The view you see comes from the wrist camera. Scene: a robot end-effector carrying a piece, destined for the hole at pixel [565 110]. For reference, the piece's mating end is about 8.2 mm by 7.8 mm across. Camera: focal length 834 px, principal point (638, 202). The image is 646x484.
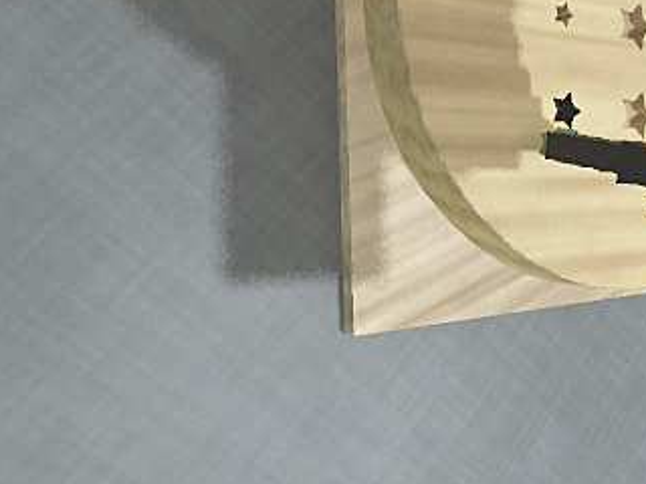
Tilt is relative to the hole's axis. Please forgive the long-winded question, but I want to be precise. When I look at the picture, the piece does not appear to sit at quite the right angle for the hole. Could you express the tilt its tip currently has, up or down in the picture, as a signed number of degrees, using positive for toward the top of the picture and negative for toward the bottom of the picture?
+9°
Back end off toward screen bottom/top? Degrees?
Toward screen bottom, 9°
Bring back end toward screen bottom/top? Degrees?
Toward screen top, 9°
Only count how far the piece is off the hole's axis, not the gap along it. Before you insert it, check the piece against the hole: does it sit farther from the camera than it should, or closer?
Closer
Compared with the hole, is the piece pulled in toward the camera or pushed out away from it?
Pulled in
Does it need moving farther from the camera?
Yes.
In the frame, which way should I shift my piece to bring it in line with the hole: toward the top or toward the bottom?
top
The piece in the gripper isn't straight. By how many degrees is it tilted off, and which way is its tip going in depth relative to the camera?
3°, tip away from the camera
